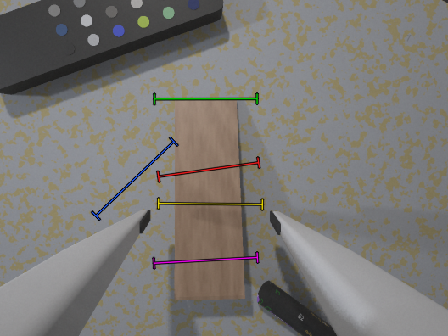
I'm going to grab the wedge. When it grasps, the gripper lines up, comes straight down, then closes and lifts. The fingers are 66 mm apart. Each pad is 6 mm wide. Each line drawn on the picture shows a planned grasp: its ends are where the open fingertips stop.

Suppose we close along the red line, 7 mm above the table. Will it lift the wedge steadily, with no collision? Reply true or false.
true
